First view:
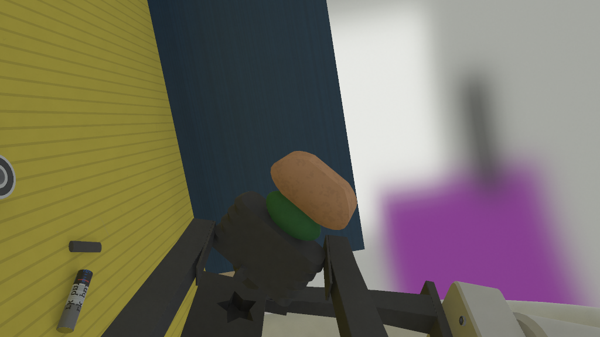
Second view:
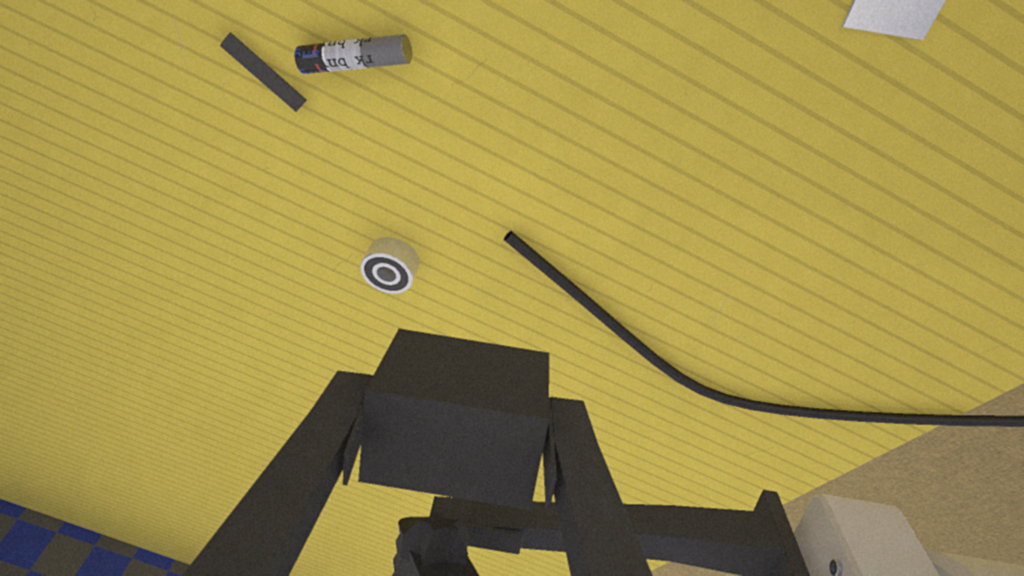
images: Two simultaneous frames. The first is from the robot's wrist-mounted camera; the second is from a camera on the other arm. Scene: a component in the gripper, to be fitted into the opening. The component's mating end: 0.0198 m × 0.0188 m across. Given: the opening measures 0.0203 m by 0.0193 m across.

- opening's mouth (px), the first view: (237, 307)
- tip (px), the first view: (243, 276)
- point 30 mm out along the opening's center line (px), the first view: (250, 261)
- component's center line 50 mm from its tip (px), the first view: (304, 201)
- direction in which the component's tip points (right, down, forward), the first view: [-0.56, 0.73, 0.39]
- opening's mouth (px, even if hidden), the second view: (444, 462)
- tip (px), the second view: (441, 522)
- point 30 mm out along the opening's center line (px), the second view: (432, 549)
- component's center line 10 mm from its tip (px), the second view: (436, 557)
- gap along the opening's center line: 21 mm
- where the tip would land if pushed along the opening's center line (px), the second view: (450, 460)
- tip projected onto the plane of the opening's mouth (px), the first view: (234, 309)
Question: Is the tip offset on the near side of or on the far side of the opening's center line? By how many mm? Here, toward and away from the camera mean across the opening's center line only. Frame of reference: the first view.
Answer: near side, 1 mm
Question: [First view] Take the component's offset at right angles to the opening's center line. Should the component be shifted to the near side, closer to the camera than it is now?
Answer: No
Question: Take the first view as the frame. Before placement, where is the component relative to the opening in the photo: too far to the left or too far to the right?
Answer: It's too far to the left.
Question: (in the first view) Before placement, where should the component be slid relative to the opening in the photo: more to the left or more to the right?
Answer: It should be slid more to the right.
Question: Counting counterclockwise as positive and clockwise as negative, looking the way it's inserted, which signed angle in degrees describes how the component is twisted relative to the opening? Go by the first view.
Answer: -21°
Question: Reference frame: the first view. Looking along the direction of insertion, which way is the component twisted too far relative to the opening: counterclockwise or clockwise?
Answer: clockwise
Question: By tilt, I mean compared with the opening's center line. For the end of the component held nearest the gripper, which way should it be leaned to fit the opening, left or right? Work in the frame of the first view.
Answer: left
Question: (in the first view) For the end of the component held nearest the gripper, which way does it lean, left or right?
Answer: right
